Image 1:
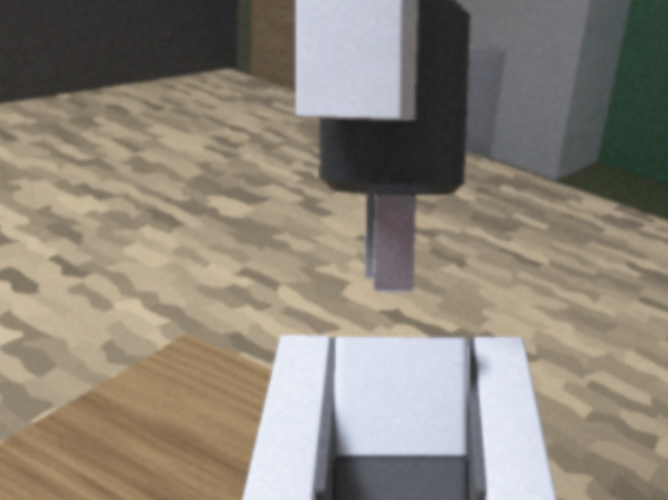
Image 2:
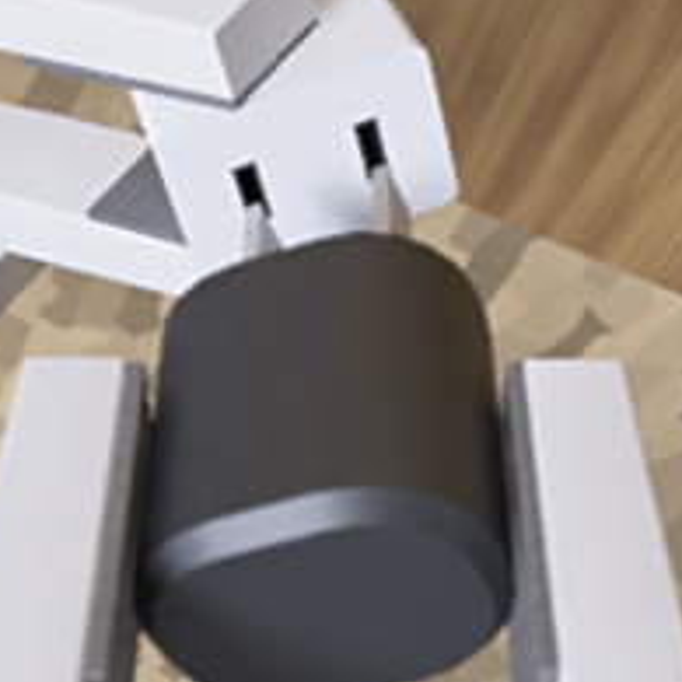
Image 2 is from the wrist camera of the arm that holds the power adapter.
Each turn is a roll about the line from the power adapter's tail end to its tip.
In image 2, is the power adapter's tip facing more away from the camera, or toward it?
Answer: away

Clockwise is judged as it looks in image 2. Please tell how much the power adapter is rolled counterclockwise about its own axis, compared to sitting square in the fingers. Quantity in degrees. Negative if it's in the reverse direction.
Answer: 22

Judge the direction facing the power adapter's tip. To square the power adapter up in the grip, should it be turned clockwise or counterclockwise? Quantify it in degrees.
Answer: 22° counterclockwise
